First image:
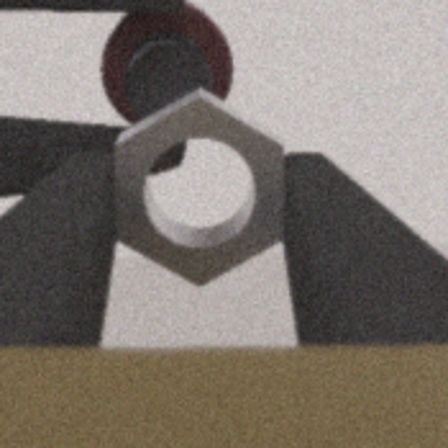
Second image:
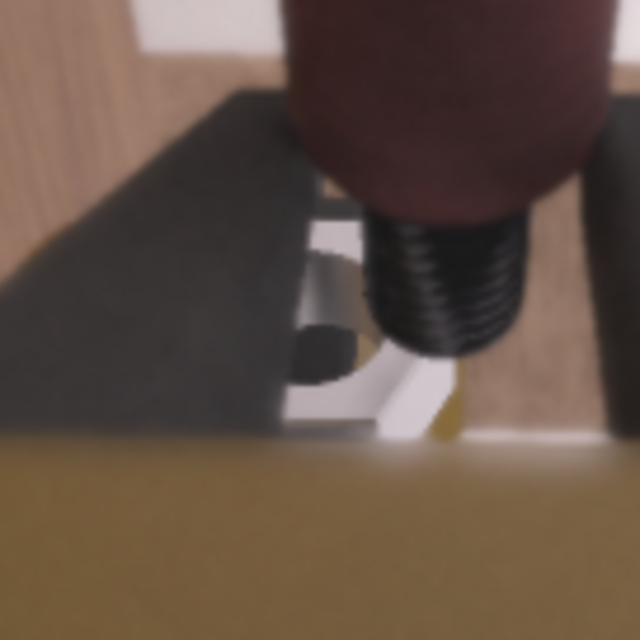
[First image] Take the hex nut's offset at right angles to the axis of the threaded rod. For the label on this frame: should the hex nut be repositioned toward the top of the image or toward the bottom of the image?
Top

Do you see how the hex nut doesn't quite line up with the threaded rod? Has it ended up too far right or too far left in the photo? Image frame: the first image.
It's ended up too far right.

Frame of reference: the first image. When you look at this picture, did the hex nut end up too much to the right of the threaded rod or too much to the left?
right

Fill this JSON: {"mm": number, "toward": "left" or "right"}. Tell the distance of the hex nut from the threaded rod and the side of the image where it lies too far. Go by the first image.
{"mm": 2.4, "toward": "right"}
